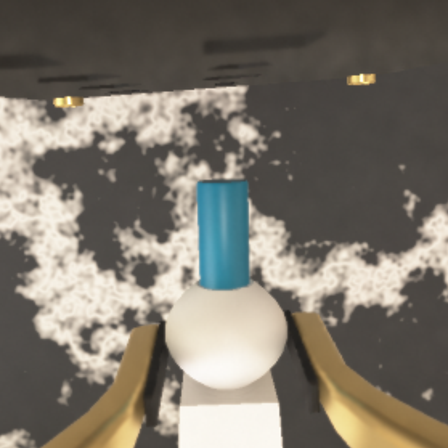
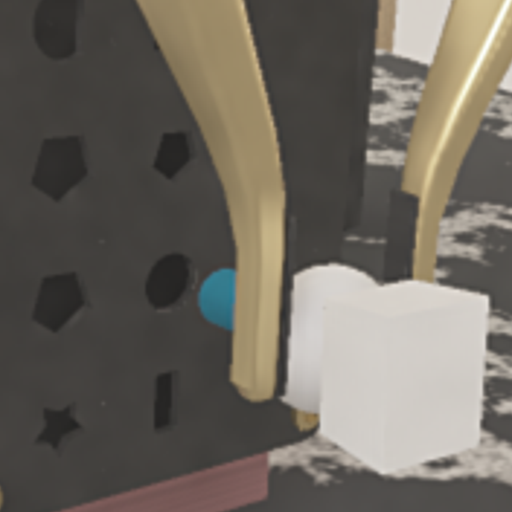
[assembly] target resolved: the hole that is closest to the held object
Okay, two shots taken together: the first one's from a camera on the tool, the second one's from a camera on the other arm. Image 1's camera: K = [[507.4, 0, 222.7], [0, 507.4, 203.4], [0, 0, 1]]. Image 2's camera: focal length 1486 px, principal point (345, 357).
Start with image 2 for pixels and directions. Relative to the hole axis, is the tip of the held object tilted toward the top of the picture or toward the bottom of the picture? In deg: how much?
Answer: 1 degree down
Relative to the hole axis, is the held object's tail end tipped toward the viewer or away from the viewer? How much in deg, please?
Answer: 4 degrees toward
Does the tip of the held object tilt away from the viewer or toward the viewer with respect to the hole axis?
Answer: Away
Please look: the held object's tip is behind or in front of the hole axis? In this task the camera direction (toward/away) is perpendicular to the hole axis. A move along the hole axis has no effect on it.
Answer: In front
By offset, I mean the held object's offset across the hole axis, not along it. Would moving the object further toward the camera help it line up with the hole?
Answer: No
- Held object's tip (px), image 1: (222, 180)
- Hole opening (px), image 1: (231, 77)
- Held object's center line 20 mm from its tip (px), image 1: (225, 311)
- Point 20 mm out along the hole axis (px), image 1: (241, 209)
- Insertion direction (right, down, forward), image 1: [-0.08, -0.98, -0.18]
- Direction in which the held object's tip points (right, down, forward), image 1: [-0.03, -0.99, -0.13]
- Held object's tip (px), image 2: (221, 295)
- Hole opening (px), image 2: (171, 282)
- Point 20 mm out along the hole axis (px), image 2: (258, 323)
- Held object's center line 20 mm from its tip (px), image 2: (312, 333)
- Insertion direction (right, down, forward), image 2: [-0.67, -0.31, 0.68]
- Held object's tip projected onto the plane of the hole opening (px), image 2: (156, 266)
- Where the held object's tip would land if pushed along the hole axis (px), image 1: (214, 77)
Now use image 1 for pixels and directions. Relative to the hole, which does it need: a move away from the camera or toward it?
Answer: away
